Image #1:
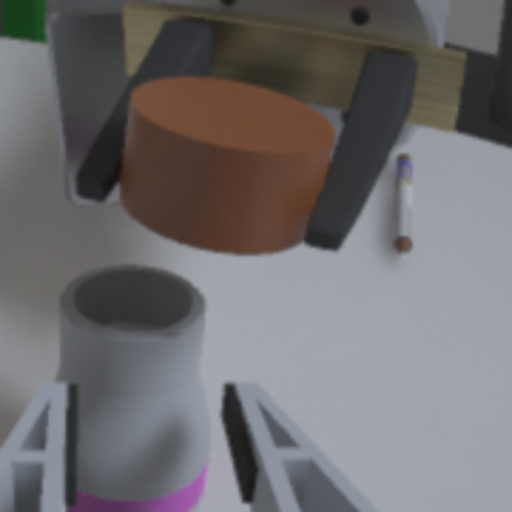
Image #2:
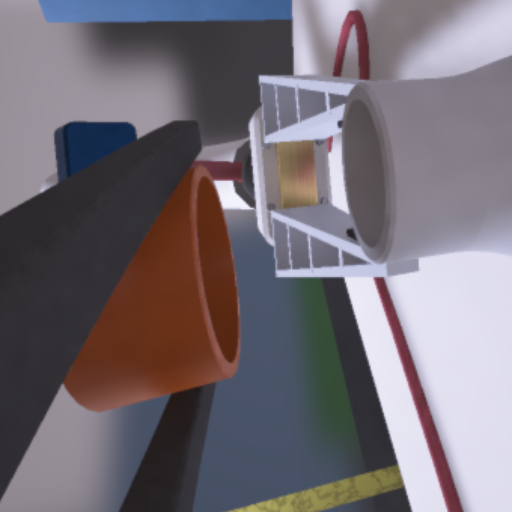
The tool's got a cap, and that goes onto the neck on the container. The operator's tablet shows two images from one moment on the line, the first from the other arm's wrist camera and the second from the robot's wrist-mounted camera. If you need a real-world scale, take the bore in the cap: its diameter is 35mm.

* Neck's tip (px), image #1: (133, 298)
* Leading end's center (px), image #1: (216, 206)
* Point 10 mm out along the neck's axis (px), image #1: (135, 259)
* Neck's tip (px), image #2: (361, 173)
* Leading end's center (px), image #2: (220, 265)
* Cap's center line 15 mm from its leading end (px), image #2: (138, 282)
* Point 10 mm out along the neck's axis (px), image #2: (307, 179)
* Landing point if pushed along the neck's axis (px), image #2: (356, 245)
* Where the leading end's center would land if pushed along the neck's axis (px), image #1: (205, 320)
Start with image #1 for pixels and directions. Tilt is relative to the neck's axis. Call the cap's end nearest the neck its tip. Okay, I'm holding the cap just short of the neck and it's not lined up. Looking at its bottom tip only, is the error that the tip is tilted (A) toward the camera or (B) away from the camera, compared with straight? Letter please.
B
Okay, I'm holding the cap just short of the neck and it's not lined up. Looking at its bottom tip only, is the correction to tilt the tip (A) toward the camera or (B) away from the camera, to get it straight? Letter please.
A
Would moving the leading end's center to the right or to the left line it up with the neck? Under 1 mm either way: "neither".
Left
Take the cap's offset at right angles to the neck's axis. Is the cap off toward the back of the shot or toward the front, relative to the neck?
Toward the front
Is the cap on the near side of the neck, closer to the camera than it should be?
Yes
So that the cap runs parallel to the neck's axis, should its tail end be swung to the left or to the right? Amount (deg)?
Left, 5°
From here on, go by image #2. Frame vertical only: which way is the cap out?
Toward the bottom
